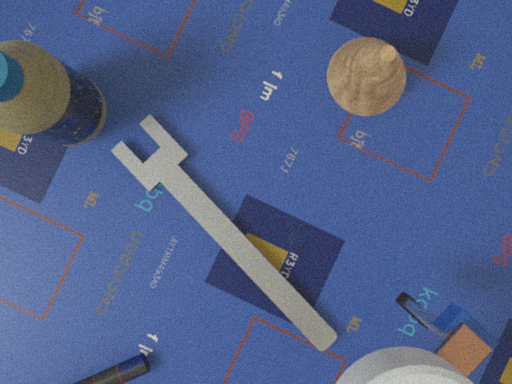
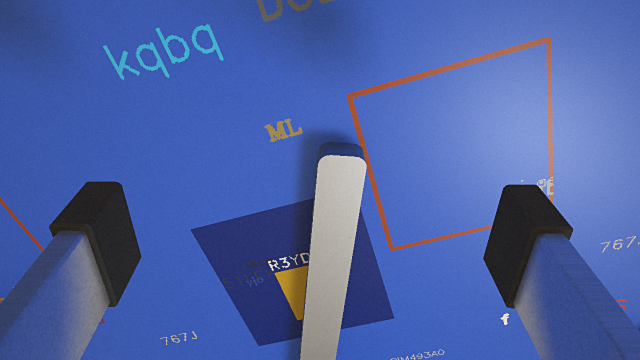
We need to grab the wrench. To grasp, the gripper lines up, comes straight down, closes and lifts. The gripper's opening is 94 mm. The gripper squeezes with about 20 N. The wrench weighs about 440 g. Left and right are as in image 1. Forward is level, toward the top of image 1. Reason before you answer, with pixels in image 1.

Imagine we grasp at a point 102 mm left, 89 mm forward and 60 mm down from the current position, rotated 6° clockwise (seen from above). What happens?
Open fingertips: (177, 269) and (265, 191)
Their height above the table: 8 mm
Way in: clear.
The fingers overlap it by 4 mm from their tips.
Width at the pads: 19 mm
Once gripped, the pads press on it head-on.
Weight: about 440 g
Center of mass: (221, 228), 1 mm horizontally from the middle of where it's gripped
The pads can hold that.
Answer: It's held firmly, and lifts cleanly.
